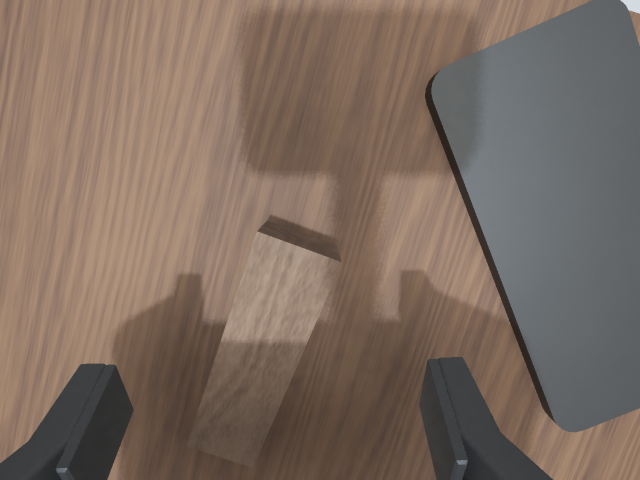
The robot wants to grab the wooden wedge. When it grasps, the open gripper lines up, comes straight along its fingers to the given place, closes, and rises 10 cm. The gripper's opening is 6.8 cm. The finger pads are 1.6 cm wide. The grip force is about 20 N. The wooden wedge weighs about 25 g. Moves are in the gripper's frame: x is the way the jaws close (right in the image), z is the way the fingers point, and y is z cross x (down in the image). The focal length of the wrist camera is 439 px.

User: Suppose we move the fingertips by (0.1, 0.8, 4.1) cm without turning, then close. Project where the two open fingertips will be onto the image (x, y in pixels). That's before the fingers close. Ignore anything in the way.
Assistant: (181, 295) and (395, 292)

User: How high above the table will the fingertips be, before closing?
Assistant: 2.5 cm

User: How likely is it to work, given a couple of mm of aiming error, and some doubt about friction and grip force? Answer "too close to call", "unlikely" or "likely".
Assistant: unlikely

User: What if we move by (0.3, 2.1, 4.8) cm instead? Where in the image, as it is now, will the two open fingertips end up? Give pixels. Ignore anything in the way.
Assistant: (198, 308) and (394, 305)

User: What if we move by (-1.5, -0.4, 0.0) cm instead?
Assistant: (56, 377) and (360, 371)

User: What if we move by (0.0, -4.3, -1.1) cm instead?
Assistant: (29, 270) and (471, 263)

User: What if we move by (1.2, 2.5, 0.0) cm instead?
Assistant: (195, 448) and (455, 443)

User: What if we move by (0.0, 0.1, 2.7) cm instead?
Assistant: (160, 306) and (402, 302)

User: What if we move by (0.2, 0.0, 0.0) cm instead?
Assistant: (135, 387) and (432, 381)

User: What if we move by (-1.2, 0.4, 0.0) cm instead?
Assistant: (81, 399) and (371, 394)

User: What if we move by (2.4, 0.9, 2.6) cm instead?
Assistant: (248, 331) and (482, 327)
